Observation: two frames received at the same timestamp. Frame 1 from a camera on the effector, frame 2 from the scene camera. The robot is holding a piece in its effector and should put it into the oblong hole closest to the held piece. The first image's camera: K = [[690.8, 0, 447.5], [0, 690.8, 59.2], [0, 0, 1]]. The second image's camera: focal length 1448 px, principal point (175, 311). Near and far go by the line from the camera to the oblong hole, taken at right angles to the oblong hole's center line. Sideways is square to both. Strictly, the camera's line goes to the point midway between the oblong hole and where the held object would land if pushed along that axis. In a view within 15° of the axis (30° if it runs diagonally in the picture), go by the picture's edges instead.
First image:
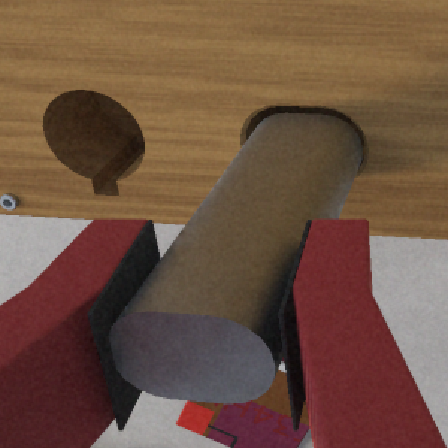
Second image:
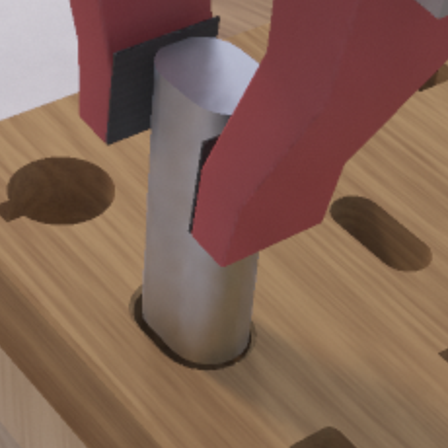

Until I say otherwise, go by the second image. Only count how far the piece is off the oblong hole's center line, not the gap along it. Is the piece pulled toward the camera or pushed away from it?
pulled
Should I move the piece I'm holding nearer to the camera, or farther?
I should move it farther.
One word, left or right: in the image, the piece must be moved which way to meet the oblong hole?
left
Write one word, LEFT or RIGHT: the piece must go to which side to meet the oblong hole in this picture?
LEFT
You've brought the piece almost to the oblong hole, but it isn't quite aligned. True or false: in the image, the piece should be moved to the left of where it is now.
True
